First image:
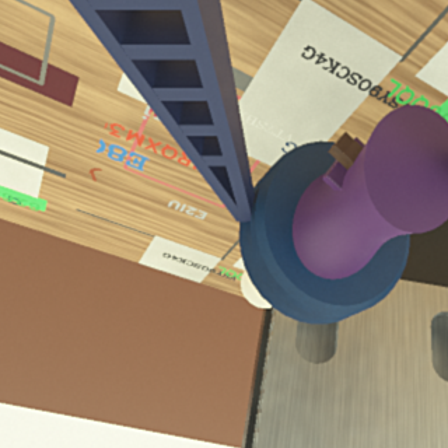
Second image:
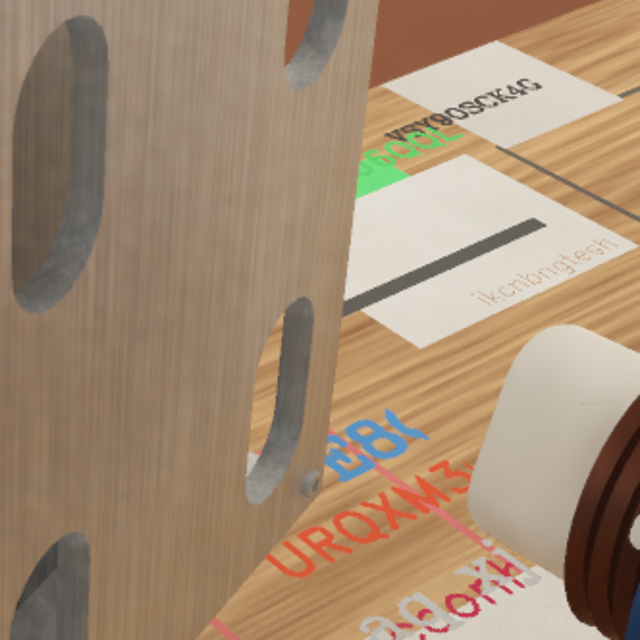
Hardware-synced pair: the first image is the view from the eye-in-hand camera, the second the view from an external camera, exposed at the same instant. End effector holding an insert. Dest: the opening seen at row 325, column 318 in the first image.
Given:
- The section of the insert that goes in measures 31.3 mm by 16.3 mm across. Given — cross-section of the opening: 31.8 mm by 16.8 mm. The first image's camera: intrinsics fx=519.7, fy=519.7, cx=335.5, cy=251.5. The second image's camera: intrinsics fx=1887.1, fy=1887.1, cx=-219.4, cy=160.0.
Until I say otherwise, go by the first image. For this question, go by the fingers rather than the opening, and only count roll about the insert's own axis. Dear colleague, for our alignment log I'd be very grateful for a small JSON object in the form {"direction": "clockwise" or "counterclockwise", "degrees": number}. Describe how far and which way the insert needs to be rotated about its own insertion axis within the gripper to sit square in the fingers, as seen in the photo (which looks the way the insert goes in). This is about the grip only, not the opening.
{"direction": "counterclockwise", "degrees": 31}

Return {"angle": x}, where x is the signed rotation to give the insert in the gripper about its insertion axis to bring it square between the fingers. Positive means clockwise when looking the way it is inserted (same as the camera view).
{"angle": -31}

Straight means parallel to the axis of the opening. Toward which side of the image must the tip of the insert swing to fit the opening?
Right

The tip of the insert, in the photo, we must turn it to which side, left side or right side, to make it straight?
right

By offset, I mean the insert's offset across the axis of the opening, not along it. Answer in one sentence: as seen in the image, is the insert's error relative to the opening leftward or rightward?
Its error is leftward.

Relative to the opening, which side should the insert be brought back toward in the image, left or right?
Right

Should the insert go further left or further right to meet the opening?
right

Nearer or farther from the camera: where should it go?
nearer

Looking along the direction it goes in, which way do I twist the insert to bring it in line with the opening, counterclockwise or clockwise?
Twist it 24° counterclockwise.

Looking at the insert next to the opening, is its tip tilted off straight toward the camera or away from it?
Its tip is tilted off away from the camera.

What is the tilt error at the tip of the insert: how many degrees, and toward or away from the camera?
2° away from the camera

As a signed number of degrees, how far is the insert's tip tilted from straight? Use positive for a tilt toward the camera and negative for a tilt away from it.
-2°
